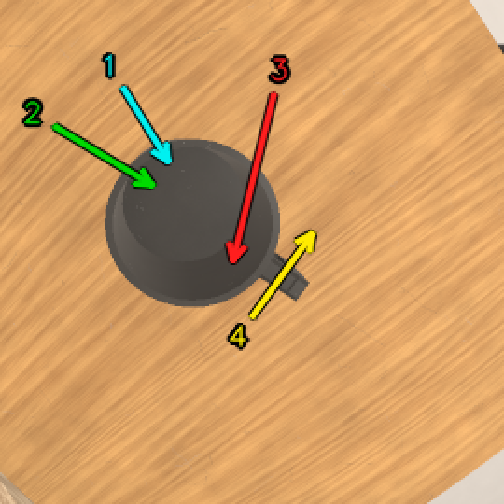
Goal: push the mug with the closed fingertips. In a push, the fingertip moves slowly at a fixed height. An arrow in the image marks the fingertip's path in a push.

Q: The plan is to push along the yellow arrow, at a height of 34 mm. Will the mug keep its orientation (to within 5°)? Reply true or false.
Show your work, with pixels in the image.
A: The push goes from (252, 316) to (312, 233).
In the image, it goes mostly up.
The center of mass is at (196, 216).
The push's line passes right of the center of mass.
Pushing up, right of the center of mass, turns it counterclockwise.
Answer: false
